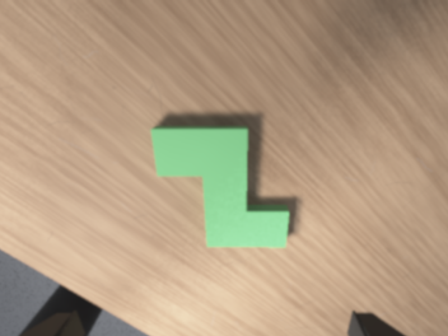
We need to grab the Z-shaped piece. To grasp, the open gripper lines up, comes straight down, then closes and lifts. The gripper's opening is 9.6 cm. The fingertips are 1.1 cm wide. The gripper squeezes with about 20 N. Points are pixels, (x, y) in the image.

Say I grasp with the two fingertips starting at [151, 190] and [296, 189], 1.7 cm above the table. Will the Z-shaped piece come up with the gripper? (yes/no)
no
